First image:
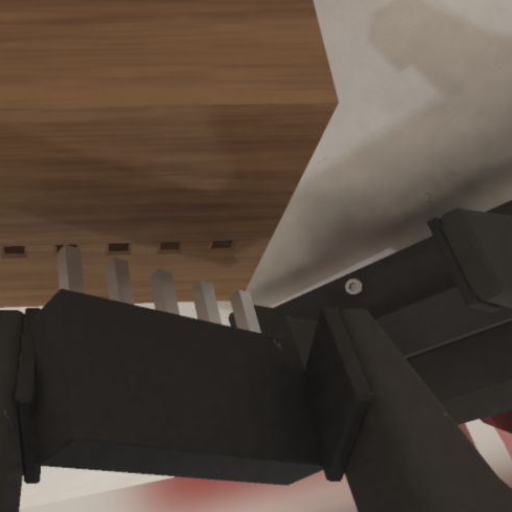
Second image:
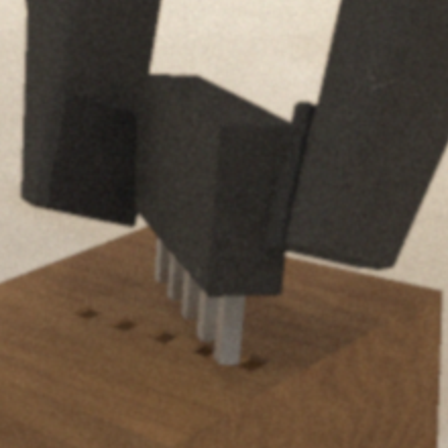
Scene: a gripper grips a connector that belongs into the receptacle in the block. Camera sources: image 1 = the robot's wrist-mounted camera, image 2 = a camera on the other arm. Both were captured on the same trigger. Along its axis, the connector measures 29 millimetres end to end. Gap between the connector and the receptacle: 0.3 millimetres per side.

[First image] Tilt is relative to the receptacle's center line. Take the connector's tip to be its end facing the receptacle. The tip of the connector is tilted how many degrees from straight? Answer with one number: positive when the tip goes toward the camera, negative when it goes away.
-8°
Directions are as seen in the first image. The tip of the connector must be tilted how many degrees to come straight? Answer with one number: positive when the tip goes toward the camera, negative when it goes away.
+8°
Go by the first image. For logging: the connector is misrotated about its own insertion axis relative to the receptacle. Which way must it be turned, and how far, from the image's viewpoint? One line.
counterclockwise 32 degrees
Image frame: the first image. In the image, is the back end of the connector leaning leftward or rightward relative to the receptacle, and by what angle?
Rightward, 5°
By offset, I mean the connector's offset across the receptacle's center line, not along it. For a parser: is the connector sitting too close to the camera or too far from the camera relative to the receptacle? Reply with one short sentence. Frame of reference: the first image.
It is too far from the camera.
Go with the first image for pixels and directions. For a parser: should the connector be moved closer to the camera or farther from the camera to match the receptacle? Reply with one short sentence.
It should be moved closer to the camera.
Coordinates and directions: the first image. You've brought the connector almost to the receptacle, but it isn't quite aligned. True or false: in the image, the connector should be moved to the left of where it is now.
True
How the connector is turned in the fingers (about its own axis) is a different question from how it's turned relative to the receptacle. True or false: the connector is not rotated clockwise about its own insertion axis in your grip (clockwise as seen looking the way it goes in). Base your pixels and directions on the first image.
False
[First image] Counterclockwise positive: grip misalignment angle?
-31°
